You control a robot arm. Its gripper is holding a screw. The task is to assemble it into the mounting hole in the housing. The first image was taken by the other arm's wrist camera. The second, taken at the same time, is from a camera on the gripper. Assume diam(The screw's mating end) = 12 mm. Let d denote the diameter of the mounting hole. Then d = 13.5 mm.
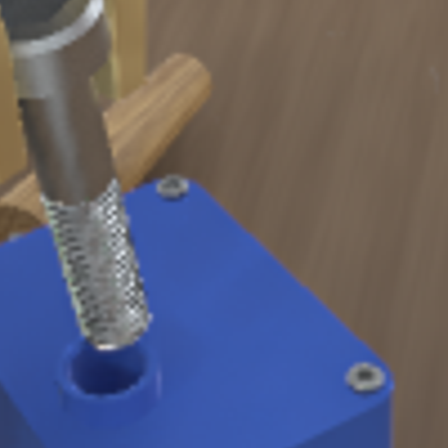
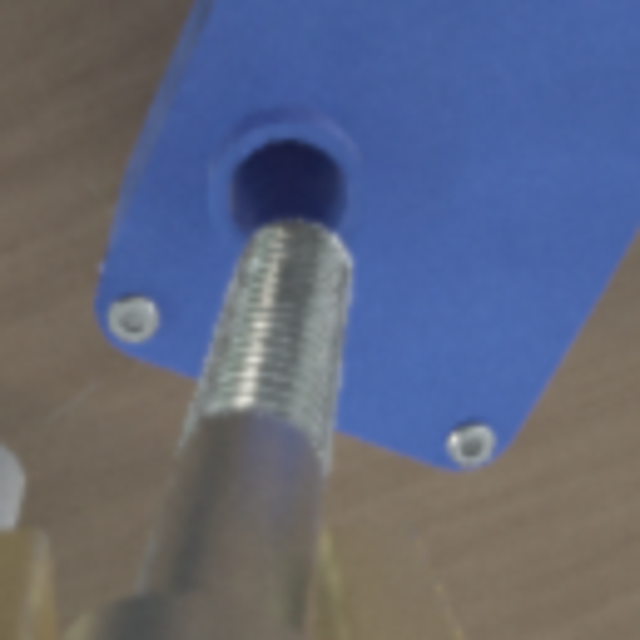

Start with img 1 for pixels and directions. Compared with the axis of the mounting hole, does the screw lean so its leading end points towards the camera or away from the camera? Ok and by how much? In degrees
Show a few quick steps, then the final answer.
Leading end at (115, 322)
50 mm back along its center line: (55, 96)
If it were straight, that would be at (74, 60)
The difference has a component of 28.3 px towards the camera
At about 3.79 px/mm, that's 28.3 / 3.79 = 7.5 mm
Its rear end leans asin(7.5 / 50) = 9° that way, so its leading end points away from the camera
Final answer: Away, 9°
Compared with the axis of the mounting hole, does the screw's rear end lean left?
Yes
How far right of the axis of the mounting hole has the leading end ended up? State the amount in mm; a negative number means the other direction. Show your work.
Leading end at (115, 322), mounting hole at (106, 364)
Gap along the axis ≈ 11.2 mm
Pushed straight in, it lands at (122, 371)
Its miss has a component of 15.0 px right
Scale that way ≈ 5.86 px/mm
Offset = 15.0 / 5.86 = 2.6 mm
Final answer: 2.6
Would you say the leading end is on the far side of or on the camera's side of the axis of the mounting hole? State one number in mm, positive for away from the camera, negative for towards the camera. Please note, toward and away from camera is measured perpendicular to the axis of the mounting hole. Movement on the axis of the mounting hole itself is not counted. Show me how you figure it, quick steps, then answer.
Img 1: leading end at (115, 322), mounting hole at (106, 364)
Img 2: leading end at (295, 268), mounting hole at (288, 199)
Let g be the gap along the axis, d the offset away from img 1's camera, and s the offset to the right in img 1
s ≈ 2.6 mm
In img 1 it looks 6.5 mm out along the axis: 0.73 g + 0.68 d - 0.01 s = 6.5
In img 2 it looks 7.2 mm out along the axis: 0.35 g - 0.56 d + 0.75 s = 7.2
Solving: g = 11.2 mm, d = -2.4 mm
Final answer: -2.4
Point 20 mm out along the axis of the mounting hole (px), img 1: (91, 275)
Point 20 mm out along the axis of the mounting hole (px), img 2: (299, 273)
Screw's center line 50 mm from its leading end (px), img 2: (218, 610)
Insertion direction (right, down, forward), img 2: [0.04, -0.47, 0.88]
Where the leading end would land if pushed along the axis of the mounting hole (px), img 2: (289, 228)
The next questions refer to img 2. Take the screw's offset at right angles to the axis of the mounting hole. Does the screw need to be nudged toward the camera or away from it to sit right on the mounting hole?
Toward it
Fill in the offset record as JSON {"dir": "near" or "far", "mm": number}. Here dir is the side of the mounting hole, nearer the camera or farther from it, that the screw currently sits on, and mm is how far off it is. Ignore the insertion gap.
{"dir": "far", "mm": 3.5}
